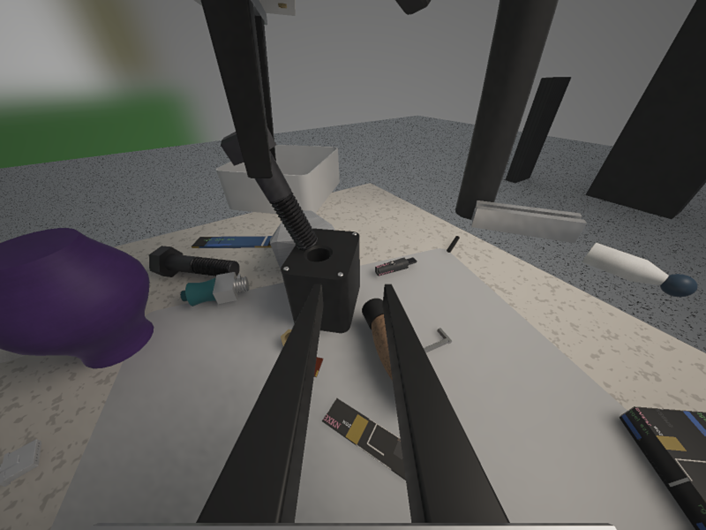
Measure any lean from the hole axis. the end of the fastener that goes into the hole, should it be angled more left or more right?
left
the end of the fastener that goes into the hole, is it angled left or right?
right
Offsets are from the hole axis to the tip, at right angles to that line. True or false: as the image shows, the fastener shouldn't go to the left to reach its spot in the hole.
True
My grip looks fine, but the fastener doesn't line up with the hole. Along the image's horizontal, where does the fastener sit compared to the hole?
To the left of it.
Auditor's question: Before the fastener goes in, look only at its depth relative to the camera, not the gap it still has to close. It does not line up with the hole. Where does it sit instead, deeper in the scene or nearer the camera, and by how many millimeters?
Deeper in the scene, 12 mm
